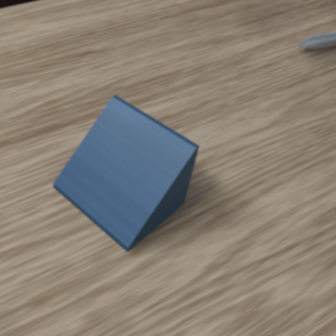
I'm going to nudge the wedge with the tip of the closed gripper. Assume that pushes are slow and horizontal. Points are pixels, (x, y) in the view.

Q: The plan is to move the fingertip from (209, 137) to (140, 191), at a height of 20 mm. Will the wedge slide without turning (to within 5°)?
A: No

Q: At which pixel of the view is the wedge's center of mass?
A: (128, 170)
